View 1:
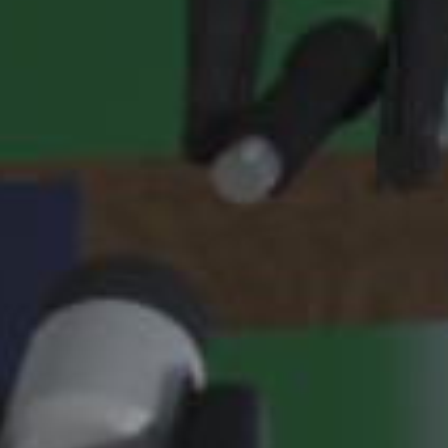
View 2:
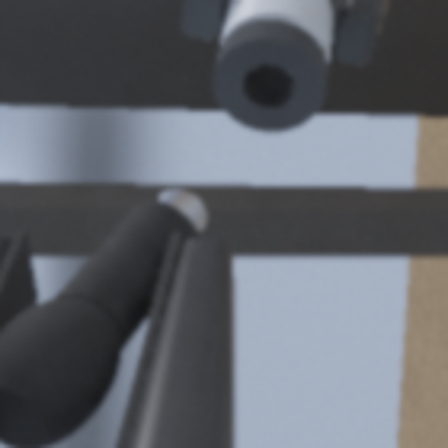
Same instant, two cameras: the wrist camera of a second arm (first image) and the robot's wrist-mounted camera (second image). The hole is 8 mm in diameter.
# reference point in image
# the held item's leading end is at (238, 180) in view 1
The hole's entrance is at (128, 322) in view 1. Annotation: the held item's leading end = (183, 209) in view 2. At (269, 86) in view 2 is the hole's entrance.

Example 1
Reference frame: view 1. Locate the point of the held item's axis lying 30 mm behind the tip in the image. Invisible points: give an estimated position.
(330, 77)

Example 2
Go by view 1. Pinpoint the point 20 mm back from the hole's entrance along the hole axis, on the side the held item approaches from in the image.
(156, 218)

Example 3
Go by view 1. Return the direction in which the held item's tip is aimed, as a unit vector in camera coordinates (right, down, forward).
[-0.28, 0.49, -0.83]

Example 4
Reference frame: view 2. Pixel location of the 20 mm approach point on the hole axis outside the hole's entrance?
(255, 163)

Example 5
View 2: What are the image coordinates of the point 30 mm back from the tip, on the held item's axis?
(57, 362)

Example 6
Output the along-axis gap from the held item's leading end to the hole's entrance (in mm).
31 mm

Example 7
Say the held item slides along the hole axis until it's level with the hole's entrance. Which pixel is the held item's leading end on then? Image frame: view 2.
(214, 85)

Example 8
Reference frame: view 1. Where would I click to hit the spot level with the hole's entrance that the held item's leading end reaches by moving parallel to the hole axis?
(208, 331)

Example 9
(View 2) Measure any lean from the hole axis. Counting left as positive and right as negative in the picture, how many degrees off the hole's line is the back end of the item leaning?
19°

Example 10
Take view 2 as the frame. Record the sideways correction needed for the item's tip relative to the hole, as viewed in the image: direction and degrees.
Left, 19°
